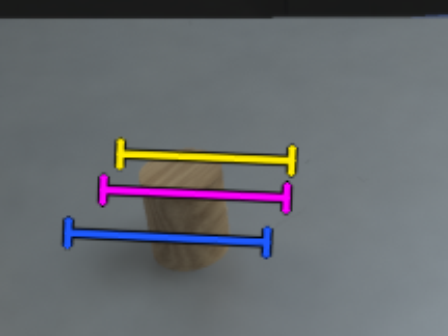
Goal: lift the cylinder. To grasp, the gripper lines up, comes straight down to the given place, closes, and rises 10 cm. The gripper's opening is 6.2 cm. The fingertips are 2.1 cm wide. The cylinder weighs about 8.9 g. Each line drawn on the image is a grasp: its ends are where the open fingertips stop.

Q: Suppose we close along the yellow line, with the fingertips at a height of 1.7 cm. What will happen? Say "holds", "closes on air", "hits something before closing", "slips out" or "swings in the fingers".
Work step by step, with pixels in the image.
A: Open fingertips: (120, 153) and (291, 160)
Way in: clear.
Between the pads: nothing. They close 0.4 cm to the side of it.
Answer: closes on air
